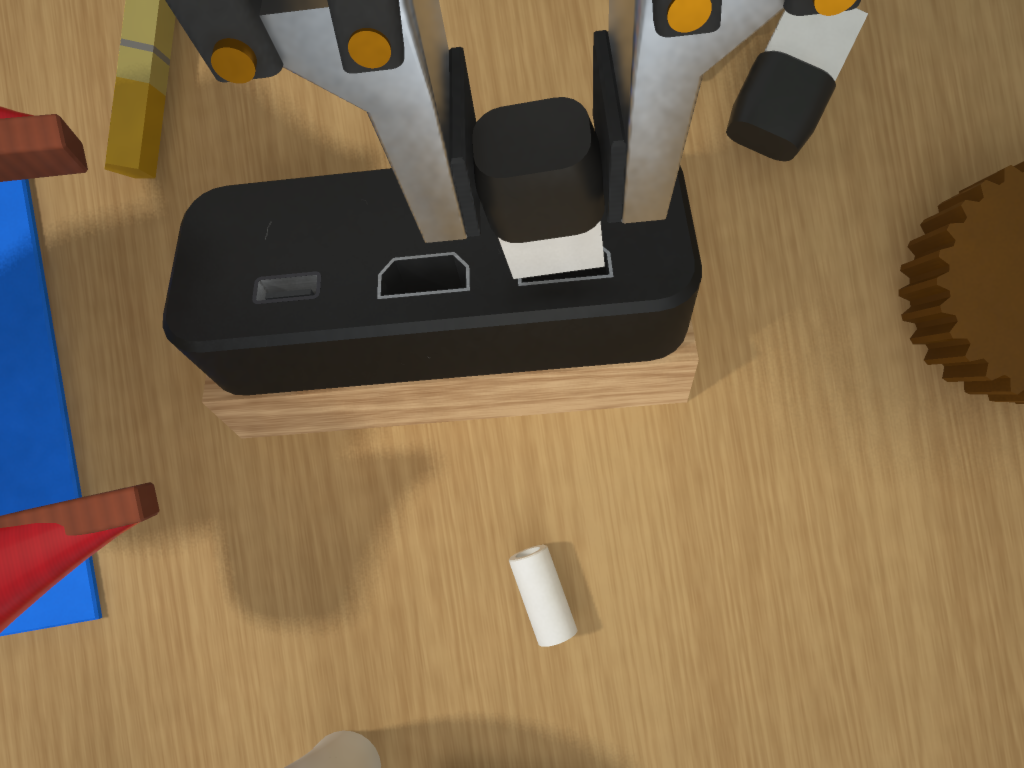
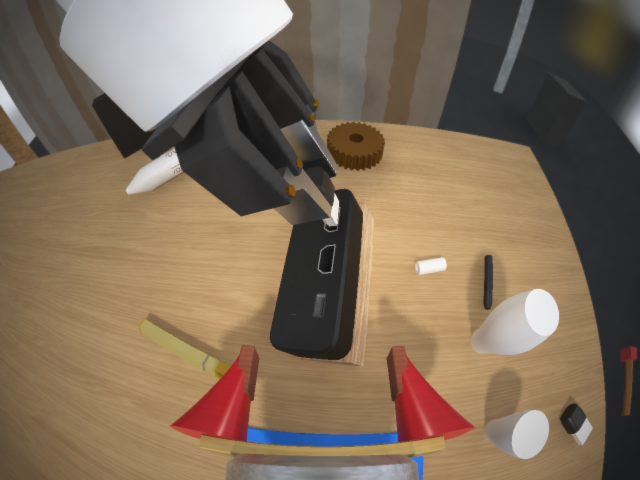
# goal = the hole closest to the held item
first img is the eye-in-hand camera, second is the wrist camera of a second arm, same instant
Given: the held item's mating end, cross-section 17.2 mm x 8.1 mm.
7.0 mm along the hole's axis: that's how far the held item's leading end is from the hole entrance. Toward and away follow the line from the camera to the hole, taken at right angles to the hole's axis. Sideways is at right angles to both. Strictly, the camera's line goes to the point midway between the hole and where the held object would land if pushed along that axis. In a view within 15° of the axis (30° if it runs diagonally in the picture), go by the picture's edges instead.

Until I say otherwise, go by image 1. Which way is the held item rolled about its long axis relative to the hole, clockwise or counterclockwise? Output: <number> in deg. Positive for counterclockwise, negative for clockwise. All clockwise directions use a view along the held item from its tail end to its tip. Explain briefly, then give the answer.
Across its tip, its midline runs from (512, 260) to (602, 247)
Matched to the hole, that would run from (512, 260) to (602, 247)
So it's rolled about 0°
Answer: 0

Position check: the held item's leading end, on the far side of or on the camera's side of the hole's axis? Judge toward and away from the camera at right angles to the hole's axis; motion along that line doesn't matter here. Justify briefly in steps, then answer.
Image 1: tip at (557, 254), hole at (563, 261)
Image 2: tip at (331, 214), hole at (332, 219)
Let g be the gap along the axis, d the offset away from image 1's camera, and s the offset to the right in image 1
s ≈ -1.2 mm
In image 1 it looks 1.4 mm out along the axis: 0.58 g + 0.82 d + 0.01 s = 1.4
In image 2 it looks 1.9 mm across the axis (right is positive): -0.81 d + 0.59 s = 1.9
Solving: g = 7.0 mm, d = -3.2 mm
Answer: Camera's side

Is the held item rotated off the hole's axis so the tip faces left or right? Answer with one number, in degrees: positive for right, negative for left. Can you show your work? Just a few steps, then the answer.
Tip at (557, 254)
30 mm back along its center line: (535, 157)
If it were straight, that would be at (549, 136)
The difference has a component of 15.5 px left
At about 6.67 px/mm, that's 15.5 / 6.67 = 2.3 mm
Its tail end leans asin(2.3 / 30) = 4° that way, so its tip points right
Answer: 4

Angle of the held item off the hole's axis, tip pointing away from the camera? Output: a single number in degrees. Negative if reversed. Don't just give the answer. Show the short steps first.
If it were straight, the held item would be seen about 36° from end-on
It's seen about 29° from end-on
Its tail end leans 36 - 29 = 7° towards the camera, so its tip points away from the camera
Answer: 7

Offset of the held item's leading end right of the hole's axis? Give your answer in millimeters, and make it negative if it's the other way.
-1.2
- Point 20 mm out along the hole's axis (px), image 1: (560, 194)
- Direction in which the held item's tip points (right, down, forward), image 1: [0.17, 0.31, 0.94]
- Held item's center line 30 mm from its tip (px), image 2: (315, 184)
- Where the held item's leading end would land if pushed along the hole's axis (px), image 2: (336, 220)
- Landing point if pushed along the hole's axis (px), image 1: (558, 275)

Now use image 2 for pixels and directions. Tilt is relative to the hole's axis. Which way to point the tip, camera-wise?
Toward the camera.

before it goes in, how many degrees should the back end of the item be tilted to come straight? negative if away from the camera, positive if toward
-8°
